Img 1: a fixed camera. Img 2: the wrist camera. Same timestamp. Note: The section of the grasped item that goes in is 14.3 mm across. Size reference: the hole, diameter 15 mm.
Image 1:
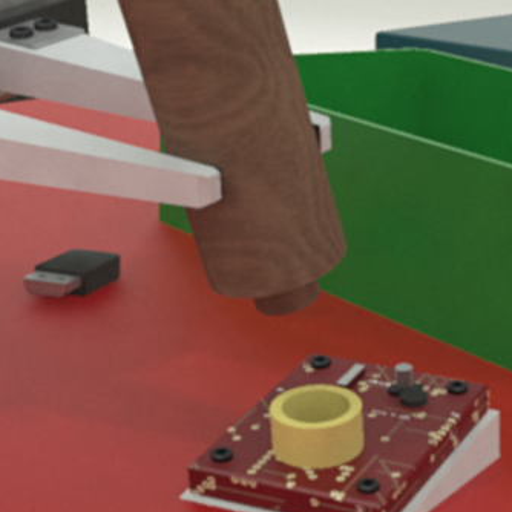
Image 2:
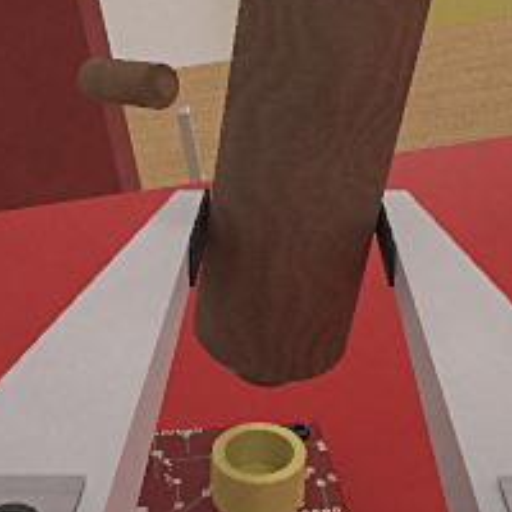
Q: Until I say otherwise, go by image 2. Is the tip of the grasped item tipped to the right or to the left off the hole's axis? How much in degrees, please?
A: Left, 7°
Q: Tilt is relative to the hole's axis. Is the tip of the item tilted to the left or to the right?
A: The tip is tilted to the left.
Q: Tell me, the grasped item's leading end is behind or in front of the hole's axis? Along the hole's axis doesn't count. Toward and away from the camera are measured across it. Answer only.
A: In front
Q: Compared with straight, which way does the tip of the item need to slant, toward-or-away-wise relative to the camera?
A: Toward the camera
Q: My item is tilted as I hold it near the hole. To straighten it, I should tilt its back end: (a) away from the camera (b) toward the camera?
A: a
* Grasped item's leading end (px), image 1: [288, 300]
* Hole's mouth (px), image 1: [315, 406]
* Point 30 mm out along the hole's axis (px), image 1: [308, 280]
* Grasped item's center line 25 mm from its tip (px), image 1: [256, 193]
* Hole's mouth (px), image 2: [259, 451]
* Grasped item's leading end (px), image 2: [263, 363]
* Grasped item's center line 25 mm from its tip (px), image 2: [284, 257]
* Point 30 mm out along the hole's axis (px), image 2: [263, 323]
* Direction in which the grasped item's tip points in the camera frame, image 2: [-0.17, 0.89, 0.41]
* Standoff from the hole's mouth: 24.3 mm
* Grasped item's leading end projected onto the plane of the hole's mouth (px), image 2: [260, 468]
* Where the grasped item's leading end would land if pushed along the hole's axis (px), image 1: [295, 401]
